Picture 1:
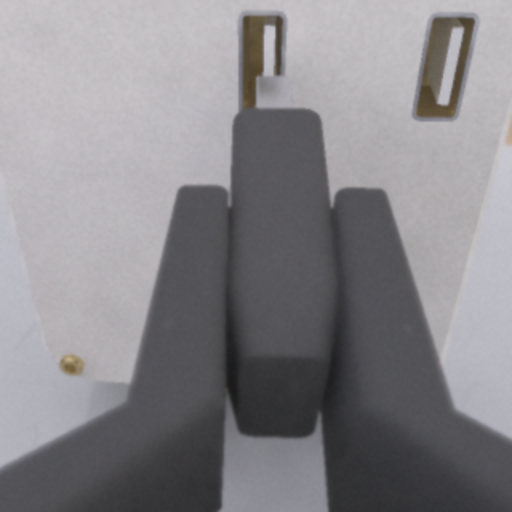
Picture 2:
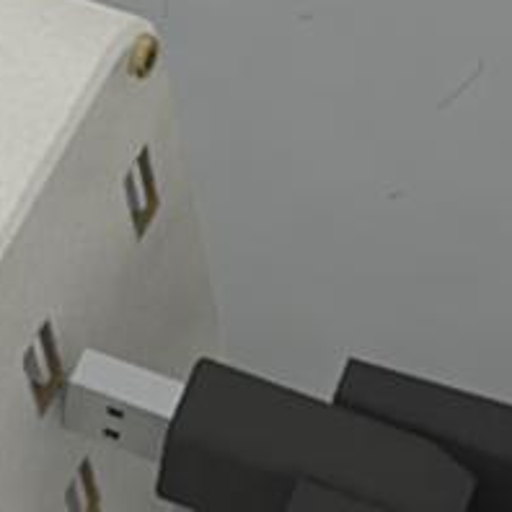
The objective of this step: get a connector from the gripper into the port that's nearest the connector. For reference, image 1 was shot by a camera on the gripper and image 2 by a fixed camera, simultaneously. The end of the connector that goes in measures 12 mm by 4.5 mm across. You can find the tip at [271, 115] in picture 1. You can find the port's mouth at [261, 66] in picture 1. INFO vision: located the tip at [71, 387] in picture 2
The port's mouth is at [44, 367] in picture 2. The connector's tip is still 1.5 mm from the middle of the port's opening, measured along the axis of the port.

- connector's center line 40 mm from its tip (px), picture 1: [278, 361]
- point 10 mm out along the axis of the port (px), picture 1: [256, 94]
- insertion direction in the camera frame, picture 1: [0.12, -0.62, 0.77]
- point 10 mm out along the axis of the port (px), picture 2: [128, 397]
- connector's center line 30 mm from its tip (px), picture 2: [332, 484]
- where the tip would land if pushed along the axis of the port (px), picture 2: [58, 382]
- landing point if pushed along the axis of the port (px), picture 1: [272, 111]

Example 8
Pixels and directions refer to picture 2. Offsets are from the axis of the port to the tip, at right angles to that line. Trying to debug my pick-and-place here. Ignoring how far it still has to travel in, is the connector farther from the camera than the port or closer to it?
Farther

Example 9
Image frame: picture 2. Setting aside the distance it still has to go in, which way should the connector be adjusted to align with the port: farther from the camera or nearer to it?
Nearer

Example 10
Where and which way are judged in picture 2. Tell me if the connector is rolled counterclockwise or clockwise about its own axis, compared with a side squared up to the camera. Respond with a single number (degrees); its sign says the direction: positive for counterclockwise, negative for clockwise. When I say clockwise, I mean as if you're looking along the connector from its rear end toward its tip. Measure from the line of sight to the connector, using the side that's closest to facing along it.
-25

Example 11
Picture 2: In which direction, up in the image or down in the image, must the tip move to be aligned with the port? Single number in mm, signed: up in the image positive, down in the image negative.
1

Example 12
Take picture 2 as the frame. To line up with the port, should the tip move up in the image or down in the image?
up

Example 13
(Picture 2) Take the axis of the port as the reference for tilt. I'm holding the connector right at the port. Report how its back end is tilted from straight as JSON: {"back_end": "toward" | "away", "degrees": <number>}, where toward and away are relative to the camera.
{"back_end": "away", "degrees": 13}

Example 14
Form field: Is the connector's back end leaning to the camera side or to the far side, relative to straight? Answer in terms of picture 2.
The back end leans 13° to the far side.

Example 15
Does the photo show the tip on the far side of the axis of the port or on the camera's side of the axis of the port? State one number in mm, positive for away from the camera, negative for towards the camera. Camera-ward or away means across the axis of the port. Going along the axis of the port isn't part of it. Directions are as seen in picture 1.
6
